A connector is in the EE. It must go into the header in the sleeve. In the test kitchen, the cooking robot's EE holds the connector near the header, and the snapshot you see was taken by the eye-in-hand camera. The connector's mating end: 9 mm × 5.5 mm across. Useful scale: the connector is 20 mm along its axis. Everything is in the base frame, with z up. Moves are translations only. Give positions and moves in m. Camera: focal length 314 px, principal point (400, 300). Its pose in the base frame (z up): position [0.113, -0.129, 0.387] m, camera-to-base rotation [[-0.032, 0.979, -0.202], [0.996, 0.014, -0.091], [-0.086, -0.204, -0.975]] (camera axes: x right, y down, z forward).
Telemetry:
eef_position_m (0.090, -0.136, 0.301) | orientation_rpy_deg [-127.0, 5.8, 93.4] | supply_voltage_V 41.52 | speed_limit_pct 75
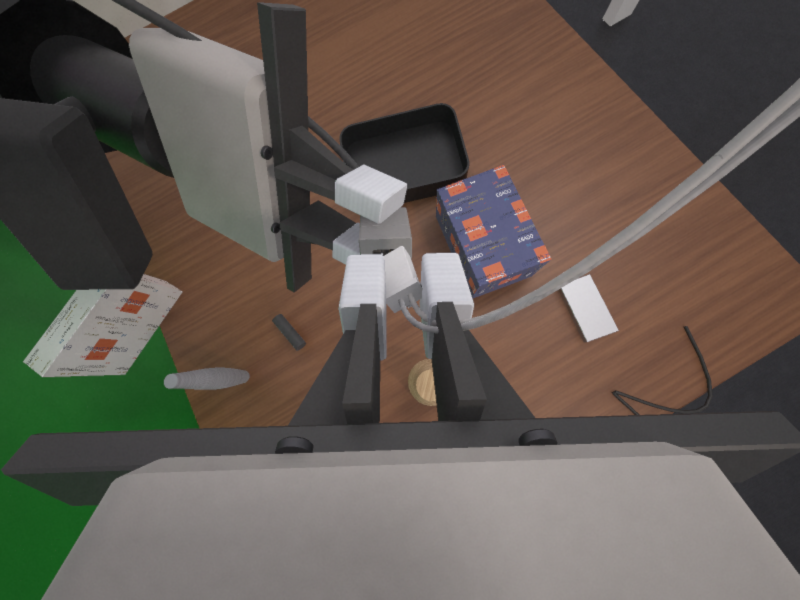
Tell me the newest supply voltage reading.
41.52 V
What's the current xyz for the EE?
(0.090, -0.136, 0.301)
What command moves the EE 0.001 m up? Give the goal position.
(0.090, -0.136, 0.302)
